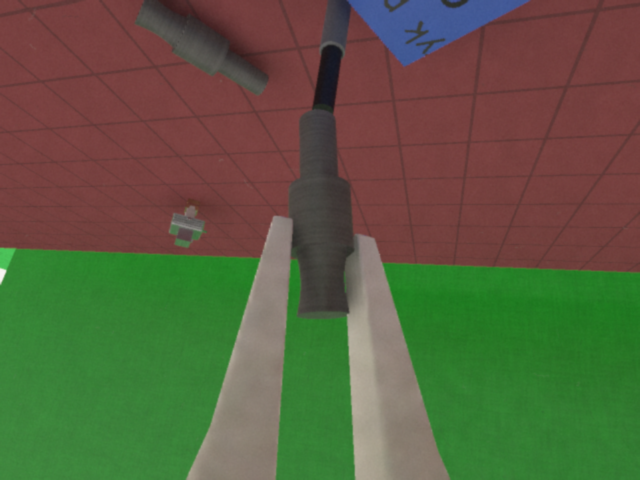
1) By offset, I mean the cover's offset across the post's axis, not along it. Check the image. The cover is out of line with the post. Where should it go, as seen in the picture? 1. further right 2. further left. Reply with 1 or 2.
1

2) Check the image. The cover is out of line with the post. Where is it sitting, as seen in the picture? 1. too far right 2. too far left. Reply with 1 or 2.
2

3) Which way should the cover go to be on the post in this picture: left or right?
right

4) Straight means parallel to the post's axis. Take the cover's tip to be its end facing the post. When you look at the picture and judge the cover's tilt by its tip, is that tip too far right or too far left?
The tip is too far left.

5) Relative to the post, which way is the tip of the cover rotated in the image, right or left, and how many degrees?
Left, 9 degrees

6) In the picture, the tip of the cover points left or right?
left

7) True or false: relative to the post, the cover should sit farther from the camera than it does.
True

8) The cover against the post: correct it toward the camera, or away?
away
